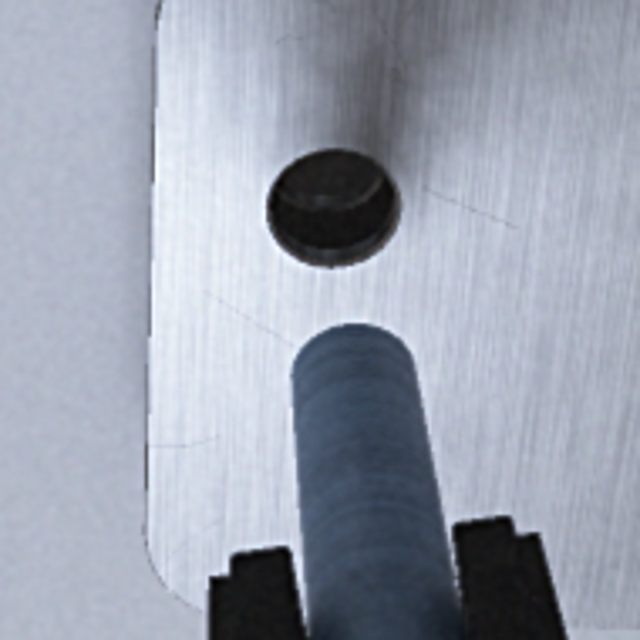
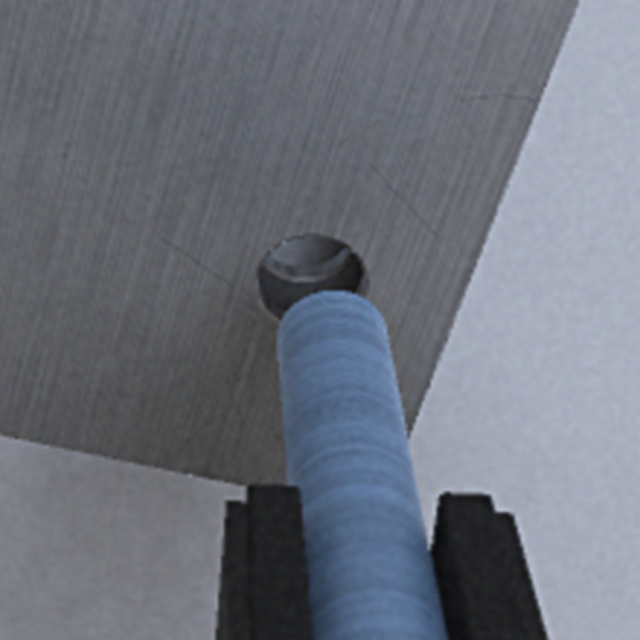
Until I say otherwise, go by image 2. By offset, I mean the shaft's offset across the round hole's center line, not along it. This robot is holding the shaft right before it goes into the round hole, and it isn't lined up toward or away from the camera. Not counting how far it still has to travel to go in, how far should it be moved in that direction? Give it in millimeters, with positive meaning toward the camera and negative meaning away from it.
-8.0 mm
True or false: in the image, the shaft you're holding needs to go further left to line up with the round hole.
True
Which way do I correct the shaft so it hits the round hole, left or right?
left
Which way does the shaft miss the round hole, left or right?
right
